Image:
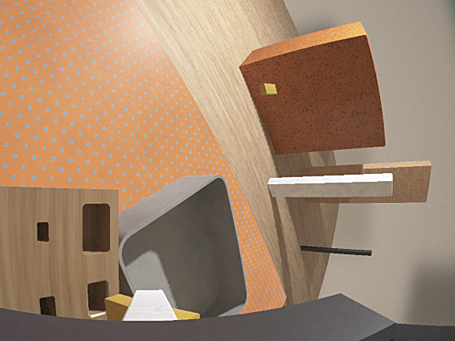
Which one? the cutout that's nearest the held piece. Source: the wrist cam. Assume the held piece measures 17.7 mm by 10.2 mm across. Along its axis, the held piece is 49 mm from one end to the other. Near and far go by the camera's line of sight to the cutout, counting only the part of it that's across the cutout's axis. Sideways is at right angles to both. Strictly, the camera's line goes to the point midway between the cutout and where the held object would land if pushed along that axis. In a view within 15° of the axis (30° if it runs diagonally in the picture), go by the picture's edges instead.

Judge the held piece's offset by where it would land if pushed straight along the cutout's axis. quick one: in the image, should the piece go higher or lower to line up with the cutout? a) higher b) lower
a

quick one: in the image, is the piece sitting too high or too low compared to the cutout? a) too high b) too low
b

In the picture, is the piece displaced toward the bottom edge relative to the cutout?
Yes

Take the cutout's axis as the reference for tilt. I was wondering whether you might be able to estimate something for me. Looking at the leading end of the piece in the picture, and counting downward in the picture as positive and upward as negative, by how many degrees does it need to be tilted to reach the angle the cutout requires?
-8°

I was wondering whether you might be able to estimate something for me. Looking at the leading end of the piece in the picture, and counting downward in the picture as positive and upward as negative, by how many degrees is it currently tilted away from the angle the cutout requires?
+8°
